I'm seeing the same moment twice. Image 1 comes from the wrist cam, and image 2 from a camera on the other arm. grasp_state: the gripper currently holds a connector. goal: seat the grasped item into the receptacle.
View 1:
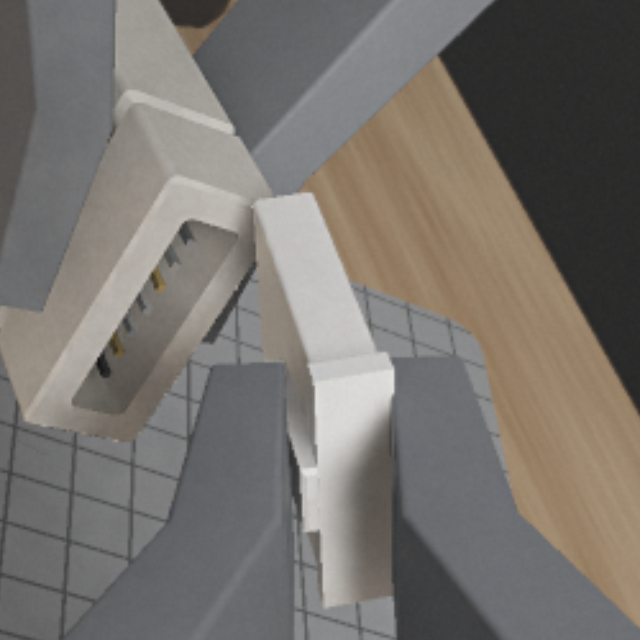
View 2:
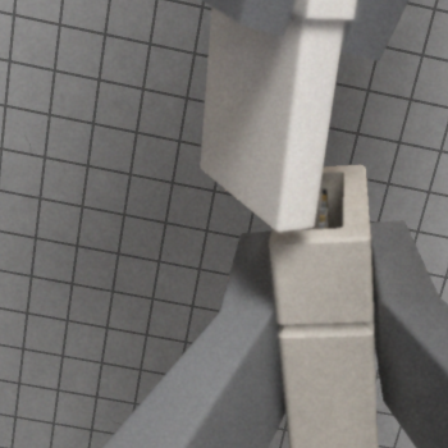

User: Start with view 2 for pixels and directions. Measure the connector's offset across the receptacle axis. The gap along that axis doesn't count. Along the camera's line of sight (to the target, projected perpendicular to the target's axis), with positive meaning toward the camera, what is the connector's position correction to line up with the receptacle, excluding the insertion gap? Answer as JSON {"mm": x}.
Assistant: {"mm": -7.1}
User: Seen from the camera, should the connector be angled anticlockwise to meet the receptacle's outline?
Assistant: No
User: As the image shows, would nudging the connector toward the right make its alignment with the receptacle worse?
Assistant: No
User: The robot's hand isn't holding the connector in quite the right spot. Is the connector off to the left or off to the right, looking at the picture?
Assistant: It's off to the left.
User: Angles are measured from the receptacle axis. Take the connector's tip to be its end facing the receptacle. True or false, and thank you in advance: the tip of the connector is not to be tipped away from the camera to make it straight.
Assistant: True
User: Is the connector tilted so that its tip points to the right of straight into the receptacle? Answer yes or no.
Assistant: no
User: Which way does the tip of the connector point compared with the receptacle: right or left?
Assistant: Left
